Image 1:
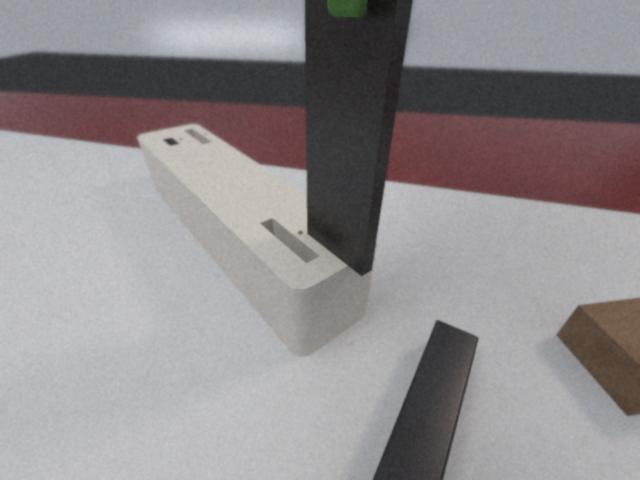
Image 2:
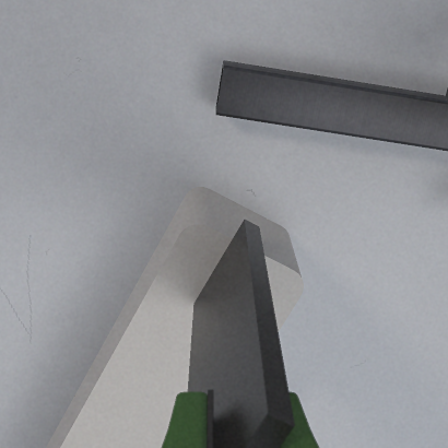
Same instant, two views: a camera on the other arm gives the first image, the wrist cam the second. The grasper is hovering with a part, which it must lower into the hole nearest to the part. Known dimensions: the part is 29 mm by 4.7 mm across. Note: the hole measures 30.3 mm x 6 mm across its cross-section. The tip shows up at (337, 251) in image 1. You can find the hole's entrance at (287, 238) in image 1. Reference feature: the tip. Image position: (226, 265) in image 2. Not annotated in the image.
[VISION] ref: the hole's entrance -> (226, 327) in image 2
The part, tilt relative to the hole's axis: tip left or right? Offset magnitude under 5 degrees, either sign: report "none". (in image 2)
none

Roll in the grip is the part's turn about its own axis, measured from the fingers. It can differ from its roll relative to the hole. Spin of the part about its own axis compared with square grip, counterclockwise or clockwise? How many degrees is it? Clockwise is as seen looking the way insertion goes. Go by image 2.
clockwise, 29 degrees

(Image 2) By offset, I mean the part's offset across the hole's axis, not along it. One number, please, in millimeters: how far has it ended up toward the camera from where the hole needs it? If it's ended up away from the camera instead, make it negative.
+19.3 mm

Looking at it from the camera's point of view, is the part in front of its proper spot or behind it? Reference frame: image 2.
front
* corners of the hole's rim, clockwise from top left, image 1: (259, 223), (272, 217), (320, 256), (306, 263)
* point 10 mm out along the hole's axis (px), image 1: (286, 215)
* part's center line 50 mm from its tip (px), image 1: (346, 101)
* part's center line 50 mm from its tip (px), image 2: (229, 360)
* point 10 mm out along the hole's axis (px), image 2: (226, 345)
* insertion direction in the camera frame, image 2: [0.00, -0.26, 0.96]
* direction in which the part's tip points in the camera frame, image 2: [0.00, -0.26, 0.96]
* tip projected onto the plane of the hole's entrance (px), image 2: (226, 265)
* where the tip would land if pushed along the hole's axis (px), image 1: (337, 251)
